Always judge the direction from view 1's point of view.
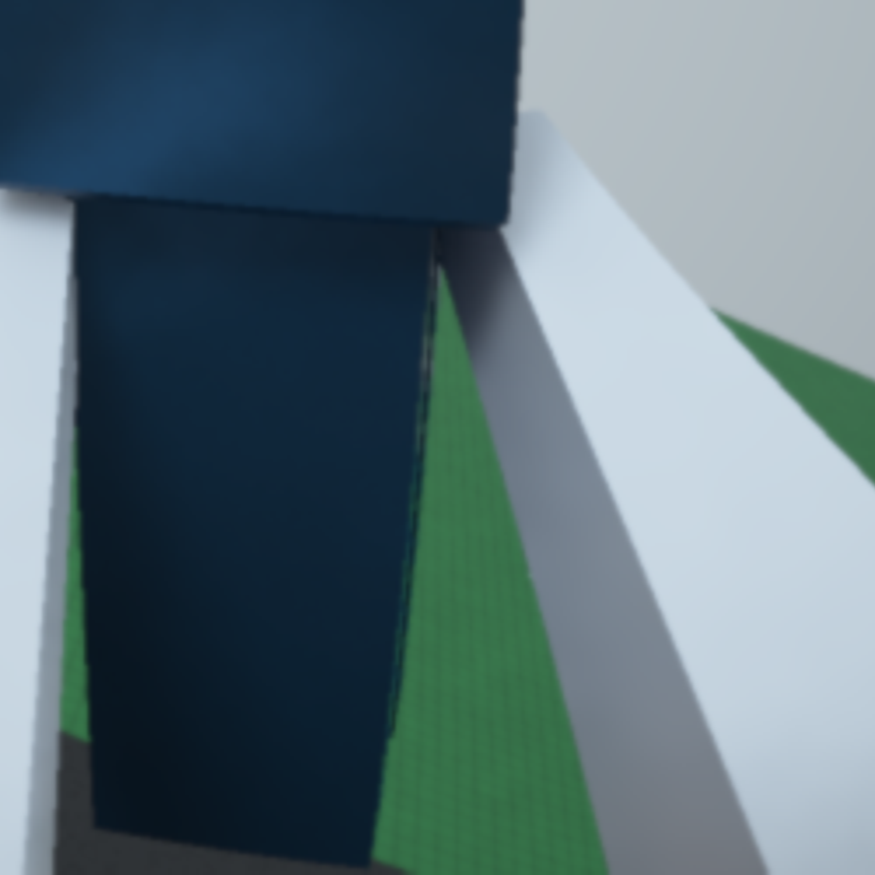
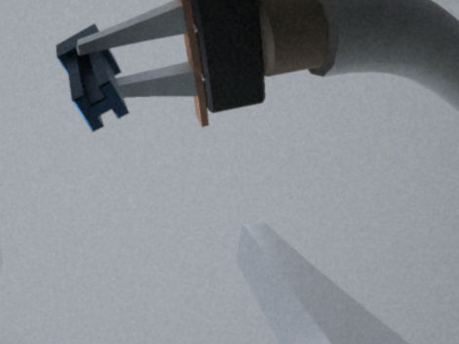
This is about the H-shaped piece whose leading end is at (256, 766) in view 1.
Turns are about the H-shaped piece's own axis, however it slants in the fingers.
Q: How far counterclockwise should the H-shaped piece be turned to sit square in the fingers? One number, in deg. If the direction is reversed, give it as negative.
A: +15
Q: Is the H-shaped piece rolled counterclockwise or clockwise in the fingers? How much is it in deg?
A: clockwise, 15 deg
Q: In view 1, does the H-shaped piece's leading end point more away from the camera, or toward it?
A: away
